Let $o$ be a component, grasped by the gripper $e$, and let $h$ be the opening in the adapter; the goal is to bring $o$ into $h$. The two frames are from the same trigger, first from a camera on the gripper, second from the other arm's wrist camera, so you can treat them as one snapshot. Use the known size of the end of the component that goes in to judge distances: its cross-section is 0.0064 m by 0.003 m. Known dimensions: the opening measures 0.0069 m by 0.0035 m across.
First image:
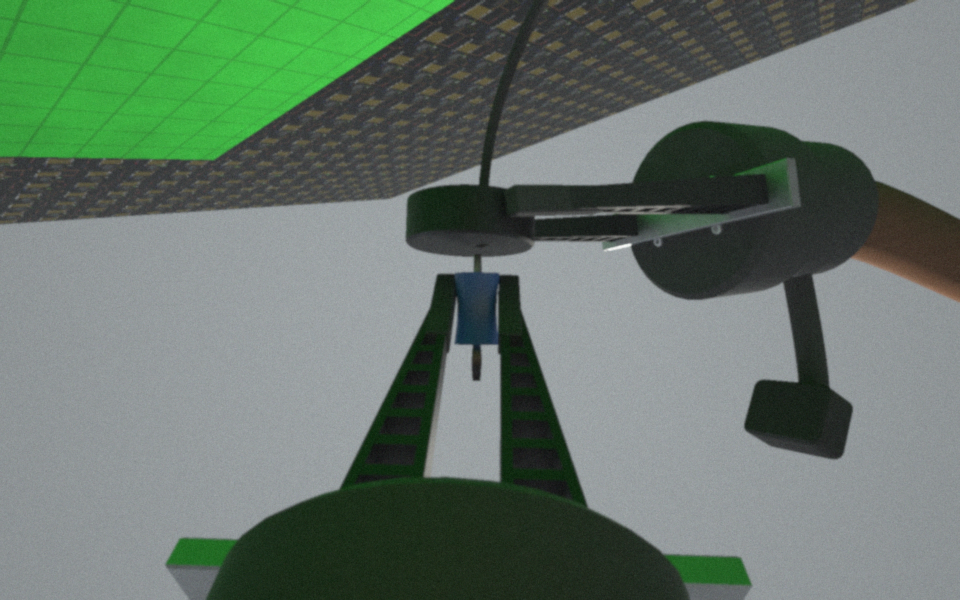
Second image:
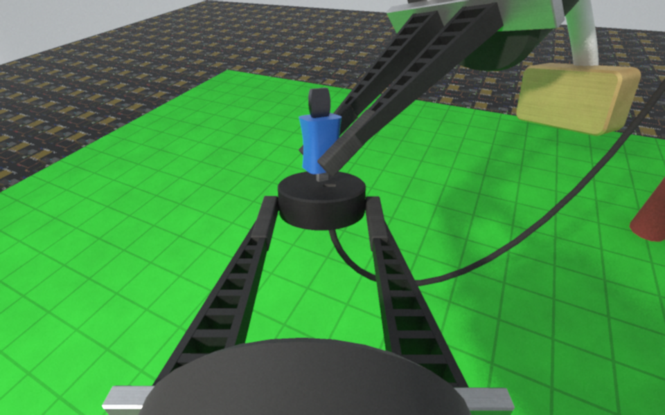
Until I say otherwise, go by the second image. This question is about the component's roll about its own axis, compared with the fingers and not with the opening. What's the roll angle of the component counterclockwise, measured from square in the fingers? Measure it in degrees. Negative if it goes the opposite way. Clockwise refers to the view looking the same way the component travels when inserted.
0
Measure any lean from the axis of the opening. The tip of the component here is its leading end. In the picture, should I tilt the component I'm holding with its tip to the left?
Yes
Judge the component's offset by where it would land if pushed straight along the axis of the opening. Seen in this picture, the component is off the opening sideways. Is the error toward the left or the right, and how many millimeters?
Toward the left, 4 mm
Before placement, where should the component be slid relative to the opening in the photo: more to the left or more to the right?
It should be slid more to the right.
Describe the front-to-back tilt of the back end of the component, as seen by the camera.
Leaning toward the camera
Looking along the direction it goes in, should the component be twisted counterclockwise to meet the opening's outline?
No.
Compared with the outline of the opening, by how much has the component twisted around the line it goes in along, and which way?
Anticlockwise, 28°.
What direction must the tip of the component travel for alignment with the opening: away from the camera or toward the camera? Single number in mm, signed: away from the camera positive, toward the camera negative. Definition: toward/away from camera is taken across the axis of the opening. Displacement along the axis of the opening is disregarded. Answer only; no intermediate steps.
0
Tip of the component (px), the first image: (477, 255)
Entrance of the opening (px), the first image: (481, 245)
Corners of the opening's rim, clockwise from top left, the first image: (473, 246), (481, 243), (490, 244), (482, 247)
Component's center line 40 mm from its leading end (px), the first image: (476, 362)
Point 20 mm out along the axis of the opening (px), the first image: (480, 299)
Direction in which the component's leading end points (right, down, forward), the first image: [0.01, -1.00, 0.05]
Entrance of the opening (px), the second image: (329, 185)
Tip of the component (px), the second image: (322, 180)
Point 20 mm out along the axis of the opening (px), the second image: (329, 148)
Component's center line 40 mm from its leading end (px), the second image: (319, 102)
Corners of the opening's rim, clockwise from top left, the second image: (323, 184), (336, 184), (336, 186), (323, 186)
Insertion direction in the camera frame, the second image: [0.00, 0.91, 0.42]
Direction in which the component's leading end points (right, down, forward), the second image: [0.02, 0.90, 0.44]
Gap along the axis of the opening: 3 mm
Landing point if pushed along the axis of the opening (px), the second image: (322, 185)
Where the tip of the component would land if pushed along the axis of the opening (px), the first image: (477, 247)
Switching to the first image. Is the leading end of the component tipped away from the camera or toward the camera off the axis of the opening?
Toward
